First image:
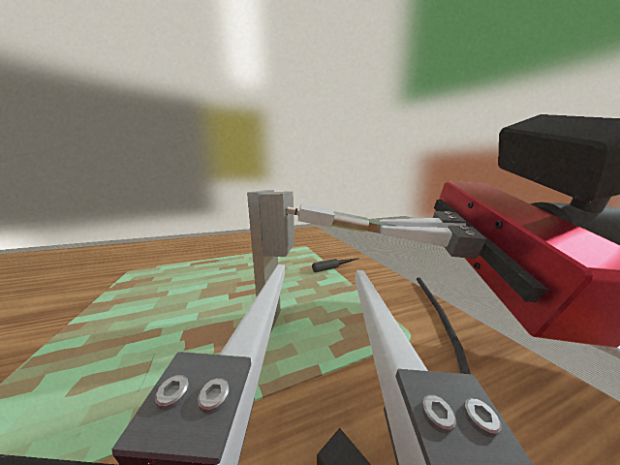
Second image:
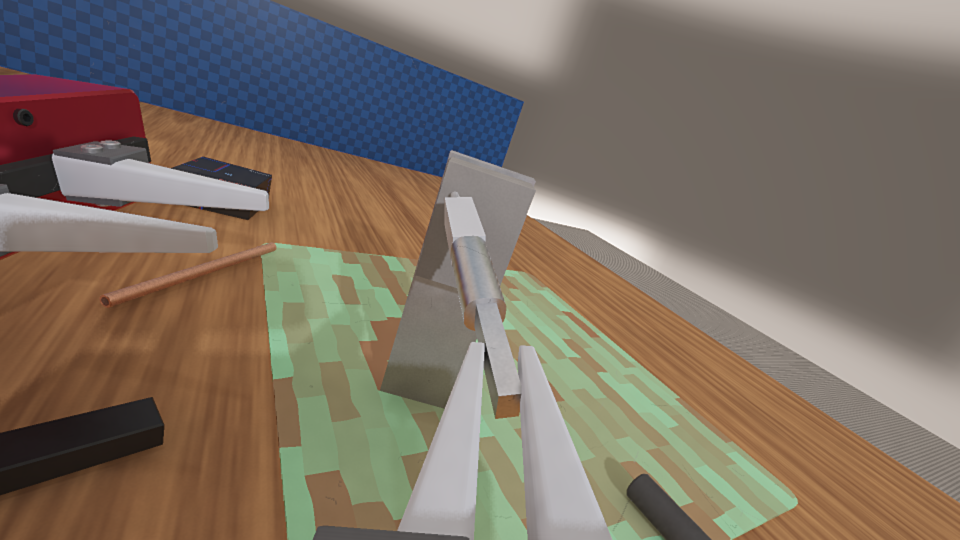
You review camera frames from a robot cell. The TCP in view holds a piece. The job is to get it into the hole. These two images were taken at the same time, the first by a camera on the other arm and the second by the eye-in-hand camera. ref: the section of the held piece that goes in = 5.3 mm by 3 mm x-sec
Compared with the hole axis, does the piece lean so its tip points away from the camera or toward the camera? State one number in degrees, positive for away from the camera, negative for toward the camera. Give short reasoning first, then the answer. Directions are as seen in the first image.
If it were straight, the piece would be seen about 76° from end-on
It's seen about 93° from end-on
Its back end leans 93 - 76 = 17° away from the camera, so its tip points toward the camera
Answer: -17
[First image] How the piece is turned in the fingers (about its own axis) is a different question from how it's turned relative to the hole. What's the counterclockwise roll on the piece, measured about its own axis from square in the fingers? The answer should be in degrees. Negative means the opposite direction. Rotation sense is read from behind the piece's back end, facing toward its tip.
-1
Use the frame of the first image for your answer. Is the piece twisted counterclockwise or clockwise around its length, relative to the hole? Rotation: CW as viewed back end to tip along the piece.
counterclockwise
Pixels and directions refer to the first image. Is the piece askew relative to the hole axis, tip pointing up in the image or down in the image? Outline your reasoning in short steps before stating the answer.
Tip at [286, 209]
50 mm back along its center line: [350, 222]
If it were straight, that would be at [357, 210]
The difference has a component of 12.4 px down in the image
At about 1.36 px/mm, that's 12.4 / 1.36 = 9.1 mm
Its back end leans asin(9.1 / 50) = 10° that way, so its tip points up in the image
Answer: up
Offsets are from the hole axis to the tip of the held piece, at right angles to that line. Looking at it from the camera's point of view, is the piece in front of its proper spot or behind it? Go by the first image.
front
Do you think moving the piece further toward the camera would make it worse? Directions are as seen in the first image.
Yes
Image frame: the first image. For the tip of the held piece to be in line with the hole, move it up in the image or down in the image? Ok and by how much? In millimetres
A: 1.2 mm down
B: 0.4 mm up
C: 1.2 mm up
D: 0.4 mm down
A
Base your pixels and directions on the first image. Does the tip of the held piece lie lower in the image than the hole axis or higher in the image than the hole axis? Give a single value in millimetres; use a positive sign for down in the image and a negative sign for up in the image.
-1.2
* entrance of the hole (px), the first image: [287, 211]
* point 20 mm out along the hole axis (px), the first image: [313, 211]
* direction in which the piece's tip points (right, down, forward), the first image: [-0.97, -0.17, -0.18]
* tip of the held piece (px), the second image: [454, 197]
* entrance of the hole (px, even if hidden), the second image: [463, 205]
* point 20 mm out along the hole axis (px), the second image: [460, 217]
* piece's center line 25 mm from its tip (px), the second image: [464, 234]
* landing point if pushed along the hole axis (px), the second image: [454, 197]
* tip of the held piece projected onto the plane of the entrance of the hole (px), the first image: [285, 209]
